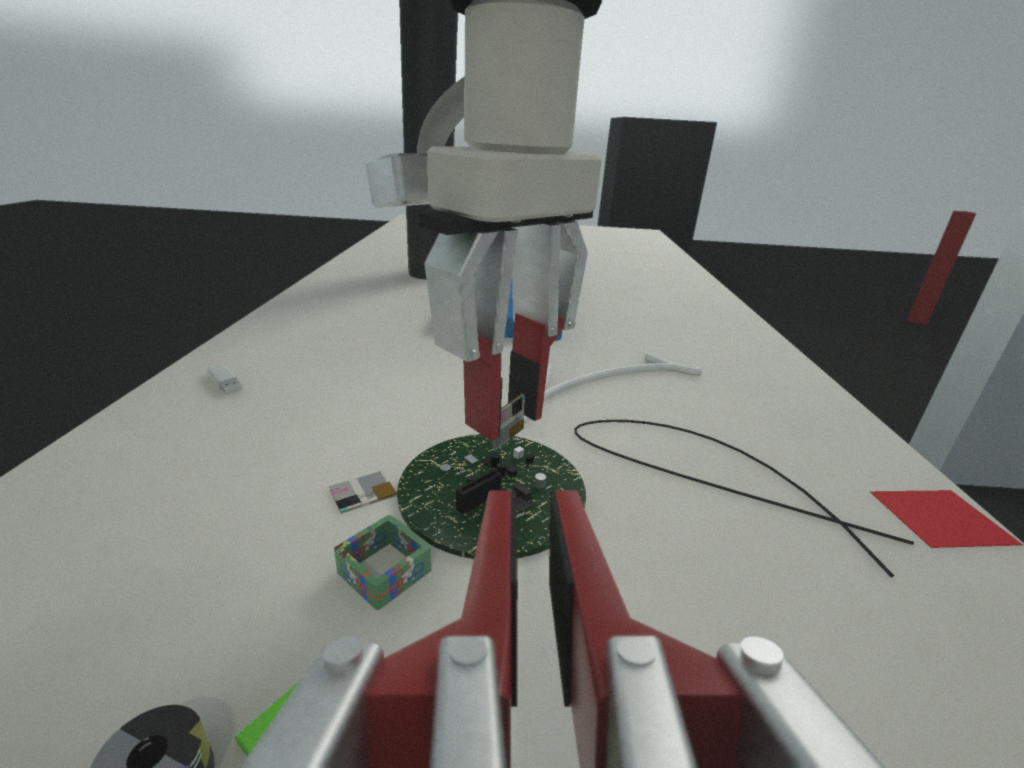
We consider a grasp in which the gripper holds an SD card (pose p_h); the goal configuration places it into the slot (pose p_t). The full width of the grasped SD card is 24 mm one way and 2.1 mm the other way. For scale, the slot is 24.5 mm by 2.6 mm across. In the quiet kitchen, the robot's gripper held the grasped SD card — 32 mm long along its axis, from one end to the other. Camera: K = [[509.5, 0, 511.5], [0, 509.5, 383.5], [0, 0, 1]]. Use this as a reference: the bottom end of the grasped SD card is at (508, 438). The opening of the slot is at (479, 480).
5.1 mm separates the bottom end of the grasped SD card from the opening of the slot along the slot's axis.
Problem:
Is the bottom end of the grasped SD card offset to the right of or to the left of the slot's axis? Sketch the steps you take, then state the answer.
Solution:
Bottom at (508, 438), slot at (479, 480)
Gap along the axis ≈ 5.1 mm
Pushed straight in, it lands at (507, 445)
Its miss has a component of 26.8 px to the right
Scale that way ≈ 1.73 px/mm
Offset = 26.8 / 1.73 = 15.5 mm
Answer: Right
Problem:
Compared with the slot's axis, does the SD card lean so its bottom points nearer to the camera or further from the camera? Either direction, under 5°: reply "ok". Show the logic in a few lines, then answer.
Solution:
If it were straight, the SD card would be seen about 57° from end-on
It's seen about 36° from end-on
Its tail end leans 57 - 36 = 21° nearer to the camera, so its bottom points further from the camera
Answer: Further
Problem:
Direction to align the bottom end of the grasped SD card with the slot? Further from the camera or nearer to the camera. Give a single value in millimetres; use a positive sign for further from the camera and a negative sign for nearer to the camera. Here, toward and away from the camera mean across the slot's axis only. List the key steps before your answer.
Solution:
Bottom at (508, 438), slot at (479, 480)
Gap along the axis ≈ 5.1 mm
Pushed straight in, it lands at (507, 445)
Its miss has a component of 36.0 px further from the camera
Scale that way ≈ 1.03 px/mm
Offset = 36.0 / 1.03 = 35.0 mm
Answer: -35.0
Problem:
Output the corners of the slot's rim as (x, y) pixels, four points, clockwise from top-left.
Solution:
(460, 489), (494, 470), (497, 473), (463, 491)
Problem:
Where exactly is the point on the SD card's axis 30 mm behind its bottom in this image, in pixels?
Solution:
(507, 407)
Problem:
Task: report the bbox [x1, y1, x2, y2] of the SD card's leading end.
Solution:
[492, 427, 523, 451]
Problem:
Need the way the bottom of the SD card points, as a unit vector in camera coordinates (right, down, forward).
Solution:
[0.01, 0.67, 0.75]
